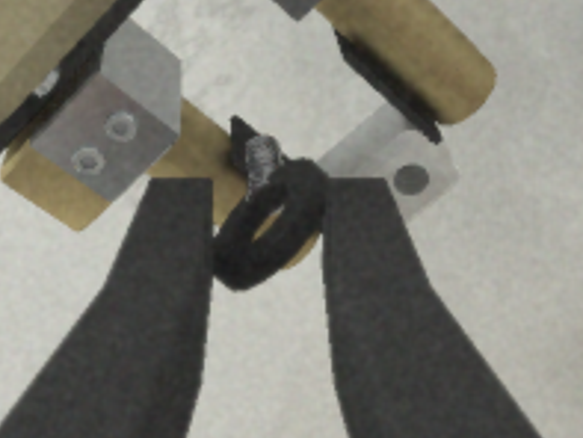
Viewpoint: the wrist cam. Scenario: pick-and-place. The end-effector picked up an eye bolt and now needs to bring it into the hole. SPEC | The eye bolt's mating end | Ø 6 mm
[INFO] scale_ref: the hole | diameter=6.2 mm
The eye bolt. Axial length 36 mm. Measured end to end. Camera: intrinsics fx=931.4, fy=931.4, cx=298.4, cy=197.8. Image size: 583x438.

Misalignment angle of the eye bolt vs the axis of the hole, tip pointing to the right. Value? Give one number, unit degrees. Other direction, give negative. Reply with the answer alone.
-1
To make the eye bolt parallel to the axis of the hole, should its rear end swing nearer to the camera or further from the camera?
Further
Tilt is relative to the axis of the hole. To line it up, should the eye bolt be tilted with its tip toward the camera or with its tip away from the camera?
Tilt it 3° with its tip toward the camera.
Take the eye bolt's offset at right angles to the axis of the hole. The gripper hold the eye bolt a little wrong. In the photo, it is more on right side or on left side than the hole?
Left side
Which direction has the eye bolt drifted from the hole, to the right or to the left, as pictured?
It has drifted to the left.
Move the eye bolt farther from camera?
Yes
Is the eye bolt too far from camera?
No
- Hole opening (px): (411, 180)
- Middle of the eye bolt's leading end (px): (263, 149)
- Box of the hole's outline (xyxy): [393, 164, 429, 195]
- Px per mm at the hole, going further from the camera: 5.0
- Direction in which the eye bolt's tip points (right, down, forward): [-0.06, -0.45, 0.89]
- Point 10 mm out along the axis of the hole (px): (420, 209)
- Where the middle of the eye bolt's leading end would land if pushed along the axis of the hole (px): (263, 149)
